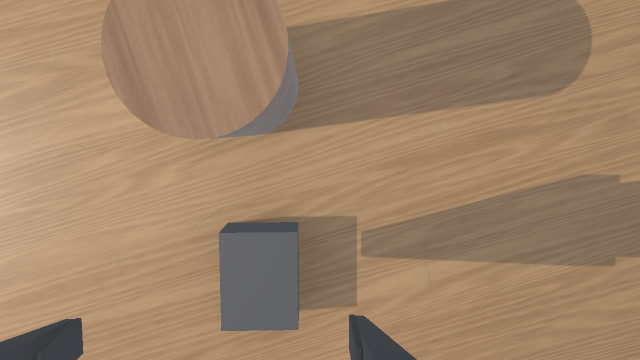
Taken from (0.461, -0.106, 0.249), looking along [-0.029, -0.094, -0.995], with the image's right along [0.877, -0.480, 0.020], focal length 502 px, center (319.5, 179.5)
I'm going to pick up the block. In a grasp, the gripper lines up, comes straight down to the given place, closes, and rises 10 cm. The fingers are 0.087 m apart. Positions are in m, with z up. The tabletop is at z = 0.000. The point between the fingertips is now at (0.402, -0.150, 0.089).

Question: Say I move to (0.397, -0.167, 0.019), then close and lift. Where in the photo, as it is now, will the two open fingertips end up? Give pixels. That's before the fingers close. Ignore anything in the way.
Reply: (161, 311) and (346, 309)

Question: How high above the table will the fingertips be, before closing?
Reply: 0.019 m

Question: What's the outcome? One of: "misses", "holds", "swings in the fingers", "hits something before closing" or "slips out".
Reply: holds

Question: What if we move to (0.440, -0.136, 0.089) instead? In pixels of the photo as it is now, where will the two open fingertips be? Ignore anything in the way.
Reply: (161, 244) and (430, 241)

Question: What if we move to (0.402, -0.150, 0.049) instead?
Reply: (127, 295) and (341, 293)
